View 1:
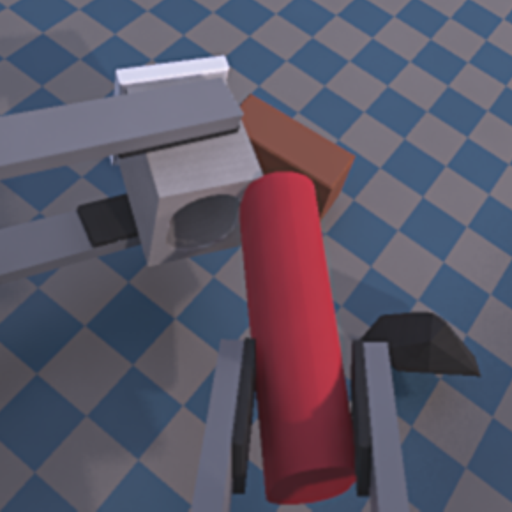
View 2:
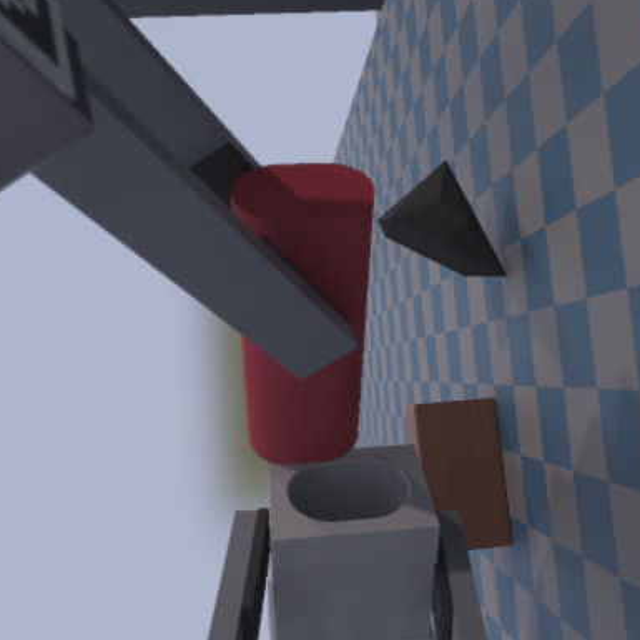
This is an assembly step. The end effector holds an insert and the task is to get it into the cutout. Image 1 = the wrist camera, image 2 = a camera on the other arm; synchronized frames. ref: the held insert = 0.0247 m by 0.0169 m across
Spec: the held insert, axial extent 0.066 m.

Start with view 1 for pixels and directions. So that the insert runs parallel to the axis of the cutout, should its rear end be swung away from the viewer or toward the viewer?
Away
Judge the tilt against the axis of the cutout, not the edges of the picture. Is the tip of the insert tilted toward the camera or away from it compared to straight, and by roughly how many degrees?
Away from the camera, 5°
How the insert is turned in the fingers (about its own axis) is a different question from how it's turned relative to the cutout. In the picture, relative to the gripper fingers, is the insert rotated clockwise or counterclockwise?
It's rotated clockwise.
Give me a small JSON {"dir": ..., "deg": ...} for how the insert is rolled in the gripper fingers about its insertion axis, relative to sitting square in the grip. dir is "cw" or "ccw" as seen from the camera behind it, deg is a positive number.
{"dir": "cw", "deg": 13}
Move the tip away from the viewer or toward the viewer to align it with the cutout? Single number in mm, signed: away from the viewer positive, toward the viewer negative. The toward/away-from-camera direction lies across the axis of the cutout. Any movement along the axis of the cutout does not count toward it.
2.2
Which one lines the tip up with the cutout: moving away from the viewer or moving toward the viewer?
Away
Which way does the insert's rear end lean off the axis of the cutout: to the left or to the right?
Left
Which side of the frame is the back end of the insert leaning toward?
Left
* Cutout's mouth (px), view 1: (203, 223)
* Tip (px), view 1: (275, 200)
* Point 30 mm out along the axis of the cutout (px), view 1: (241, 336)
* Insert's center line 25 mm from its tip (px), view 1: (287, 294)
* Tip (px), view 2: (303, 432)
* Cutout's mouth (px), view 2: (348, 488)
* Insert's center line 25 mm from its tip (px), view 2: (303, 355)
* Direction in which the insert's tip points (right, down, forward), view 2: [-0.03, 0.76, 0.65]
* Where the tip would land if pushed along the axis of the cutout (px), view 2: (303, 439)
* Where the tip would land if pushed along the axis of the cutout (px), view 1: (273, 193)
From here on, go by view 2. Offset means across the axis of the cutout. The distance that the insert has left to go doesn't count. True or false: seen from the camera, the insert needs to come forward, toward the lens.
True
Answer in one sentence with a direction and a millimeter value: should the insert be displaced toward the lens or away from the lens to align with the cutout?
It should be displaced 15.7 mm toward the lens.
